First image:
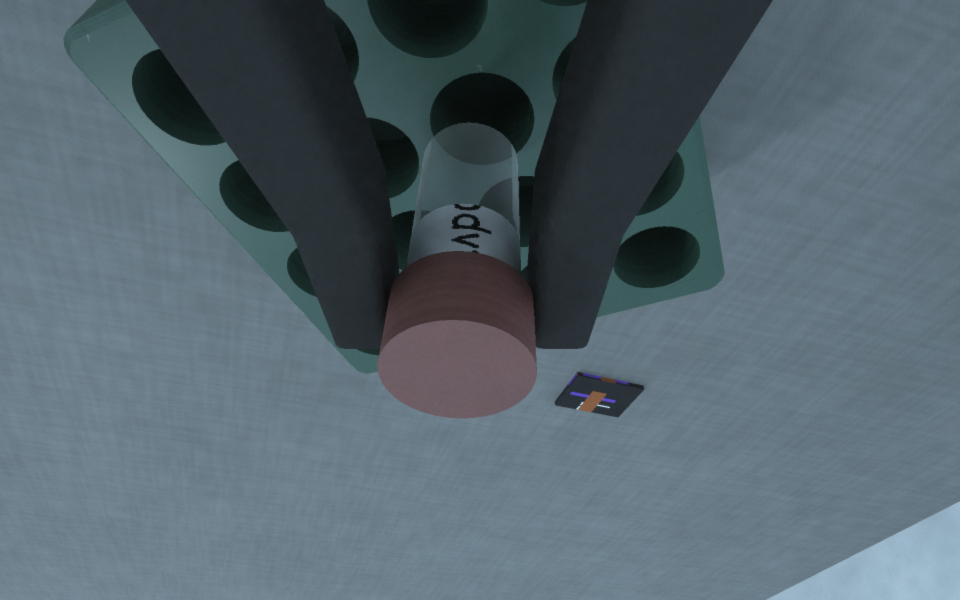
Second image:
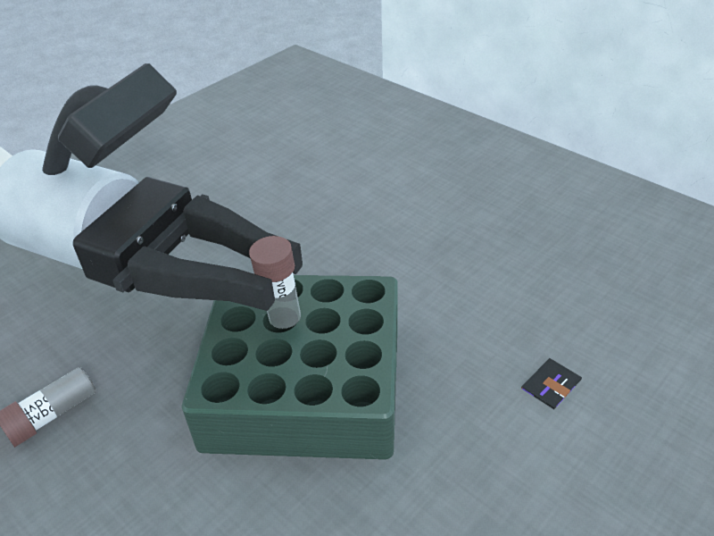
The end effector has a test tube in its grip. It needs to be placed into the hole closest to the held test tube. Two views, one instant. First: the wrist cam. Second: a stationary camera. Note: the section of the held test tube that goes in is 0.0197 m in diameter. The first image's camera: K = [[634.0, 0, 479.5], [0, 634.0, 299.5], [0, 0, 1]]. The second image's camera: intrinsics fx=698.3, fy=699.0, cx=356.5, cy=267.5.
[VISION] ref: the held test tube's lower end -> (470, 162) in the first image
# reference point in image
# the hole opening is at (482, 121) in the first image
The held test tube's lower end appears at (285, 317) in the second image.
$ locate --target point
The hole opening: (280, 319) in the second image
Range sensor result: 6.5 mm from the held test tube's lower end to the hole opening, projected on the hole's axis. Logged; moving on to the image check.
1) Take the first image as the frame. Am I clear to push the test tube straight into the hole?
Not yet. Move the test tube 2 mm to the right and 6 mm nearer to the camera. Then guide it straight in.
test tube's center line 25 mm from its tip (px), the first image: (465, 239)
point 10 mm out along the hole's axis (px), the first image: (482, 149)
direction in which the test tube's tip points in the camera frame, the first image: [0.03, -0.72, 0.70]
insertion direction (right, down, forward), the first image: [0.00, -0.74, 0.67]
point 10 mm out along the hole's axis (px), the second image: (278, 308)
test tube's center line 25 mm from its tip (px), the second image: (278, 288)
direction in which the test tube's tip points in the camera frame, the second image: [0.08, 0.73, 0.68]
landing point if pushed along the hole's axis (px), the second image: (286, 324)
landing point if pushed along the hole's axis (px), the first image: (470, 144)
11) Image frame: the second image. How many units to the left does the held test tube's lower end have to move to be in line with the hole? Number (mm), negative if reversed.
3
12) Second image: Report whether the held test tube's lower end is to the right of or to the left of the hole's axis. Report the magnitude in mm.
3 mm right
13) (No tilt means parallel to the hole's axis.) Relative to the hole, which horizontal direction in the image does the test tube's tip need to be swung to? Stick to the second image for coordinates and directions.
Left
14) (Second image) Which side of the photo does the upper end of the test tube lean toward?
The left.
